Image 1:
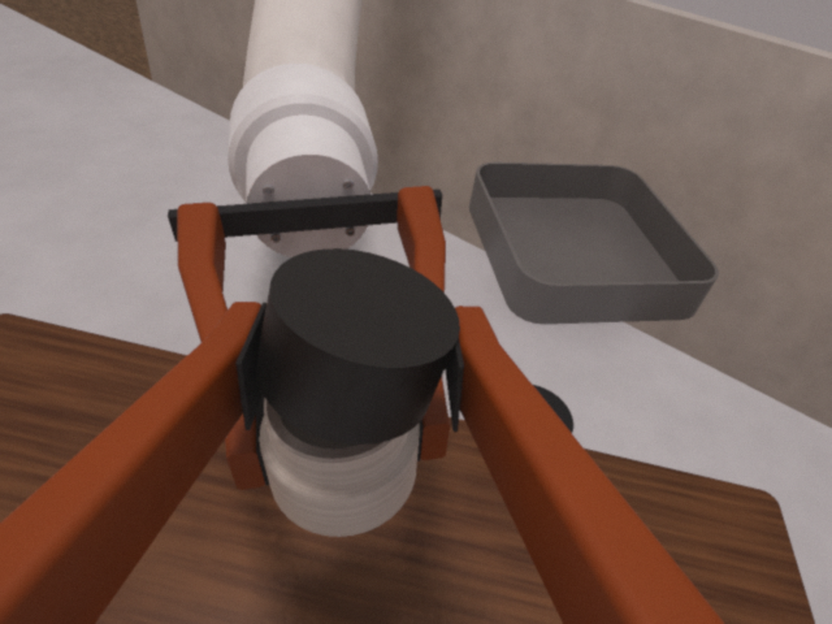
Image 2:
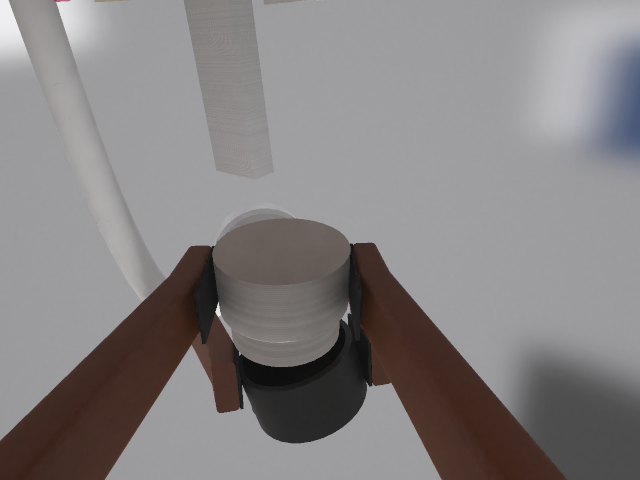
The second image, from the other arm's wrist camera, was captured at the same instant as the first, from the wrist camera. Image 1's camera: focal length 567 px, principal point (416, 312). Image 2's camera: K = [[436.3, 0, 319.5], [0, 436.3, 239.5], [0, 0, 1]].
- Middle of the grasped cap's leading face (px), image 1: (346, 375)
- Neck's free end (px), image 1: (338, 396)
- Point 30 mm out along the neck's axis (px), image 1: (331, 316)
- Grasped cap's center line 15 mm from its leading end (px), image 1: (359, 330)
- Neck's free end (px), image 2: (286, 330)
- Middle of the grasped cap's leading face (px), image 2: (293, 347)
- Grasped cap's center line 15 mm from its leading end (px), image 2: (305, 378)
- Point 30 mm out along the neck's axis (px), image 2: (289, 389)
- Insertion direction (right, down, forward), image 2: [0.00, -0.88, -0.47]
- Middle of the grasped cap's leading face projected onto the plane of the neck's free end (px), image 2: (292, 329)
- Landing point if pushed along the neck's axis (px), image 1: (347, 396)

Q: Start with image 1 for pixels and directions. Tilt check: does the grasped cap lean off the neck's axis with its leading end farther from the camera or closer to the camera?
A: Closer

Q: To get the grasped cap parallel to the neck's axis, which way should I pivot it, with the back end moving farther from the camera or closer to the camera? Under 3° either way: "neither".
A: Closer

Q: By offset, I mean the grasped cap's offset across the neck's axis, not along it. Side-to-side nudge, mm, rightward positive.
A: -2.5 mm

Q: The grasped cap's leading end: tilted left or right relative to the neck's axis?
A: Left

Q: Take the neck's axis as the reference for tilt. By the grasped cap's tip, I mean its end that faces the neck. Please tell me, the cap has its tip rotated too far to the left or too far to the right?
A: Too far to the left.

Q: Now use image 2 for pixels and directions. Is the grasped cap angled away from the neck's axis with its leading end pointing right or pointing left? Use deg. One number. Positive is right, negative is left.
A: -15

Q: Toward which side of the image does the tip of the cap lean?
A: Left
